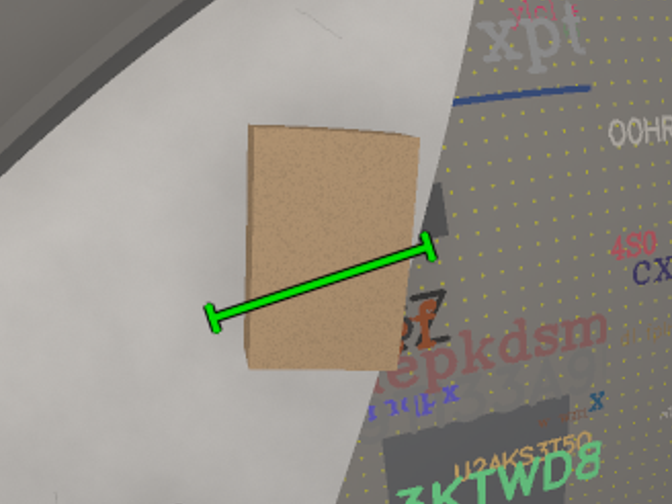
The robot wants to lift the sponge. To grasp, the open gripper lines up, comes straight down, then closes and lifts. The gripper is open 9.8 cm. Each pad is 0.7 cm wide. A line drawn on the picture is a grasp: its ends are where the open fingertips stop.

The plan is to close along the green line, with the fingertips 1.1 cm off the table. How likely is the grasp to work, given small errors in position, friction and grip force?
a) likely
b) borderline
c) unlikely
a
